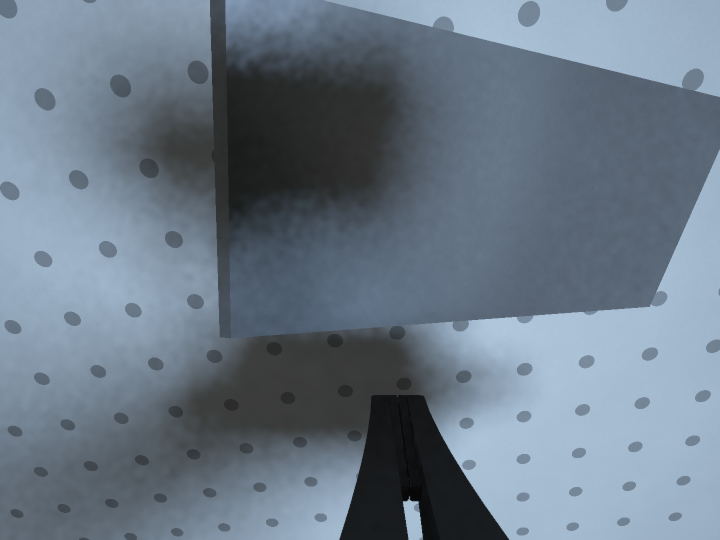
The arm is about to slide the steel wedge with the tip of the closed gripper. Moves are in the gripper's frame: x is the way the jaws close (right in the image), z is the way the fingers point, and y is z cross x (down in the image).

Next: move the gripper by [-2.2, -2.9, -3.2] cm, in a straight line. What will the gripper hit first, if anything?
Nothing

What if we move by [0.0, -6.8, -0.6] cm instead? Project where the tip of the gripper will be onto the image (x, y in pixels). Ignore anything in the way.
[412, 140]

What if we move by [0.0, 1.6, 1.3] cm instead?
[391, 412]

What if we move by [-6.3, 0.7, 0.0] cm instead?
[173, 419]
